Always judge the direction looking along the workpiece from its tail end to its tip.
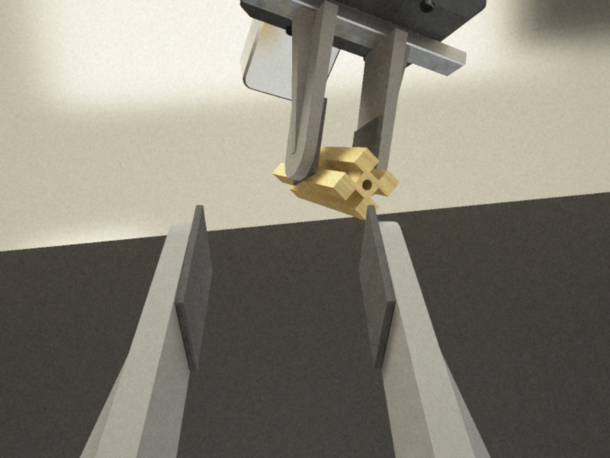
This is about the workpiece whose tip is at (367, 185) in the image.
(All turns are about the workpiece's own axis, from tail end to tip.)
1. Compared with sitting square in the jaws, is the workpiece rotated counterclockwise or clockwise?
counterclockwise
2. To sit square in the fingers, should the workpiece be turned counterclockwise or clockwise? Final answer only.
clockwise
